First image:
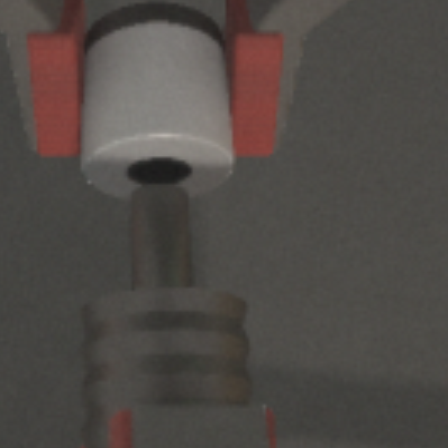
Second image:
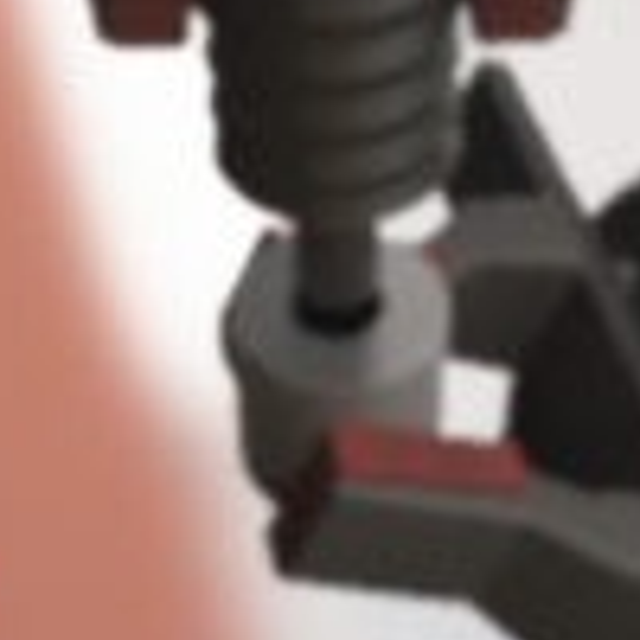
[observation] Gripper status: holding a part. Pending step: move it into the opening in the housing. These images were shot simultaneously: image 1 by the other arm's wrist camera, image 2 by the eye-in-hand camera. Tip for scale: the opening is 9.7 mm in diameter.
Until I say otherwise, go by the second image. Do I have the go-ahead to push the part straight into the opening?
Yes. It's lined up and straight, so guide it straight in.
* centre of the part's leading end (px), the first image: [158, 195]
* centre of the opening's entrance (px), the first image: [159, 172]
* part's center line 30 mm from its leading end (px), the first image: [167, 391]
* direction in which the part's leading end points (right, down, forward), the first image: [-0.04, -0.85, 0.53]
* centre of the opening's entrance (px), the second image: [336, 304]
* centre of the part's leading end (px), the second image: [336, 277]
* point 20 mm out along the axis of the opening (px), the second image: [333, 161]
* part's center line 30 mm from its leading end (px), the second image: [331, 45]
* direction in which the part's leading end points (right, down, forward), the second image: [0.01, 0.83, 0.56]
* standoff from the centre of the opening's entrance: 0.39 cm
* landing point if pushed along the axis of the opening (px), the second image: [336, 303]
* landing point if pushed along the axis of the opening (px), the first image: [157, 172]
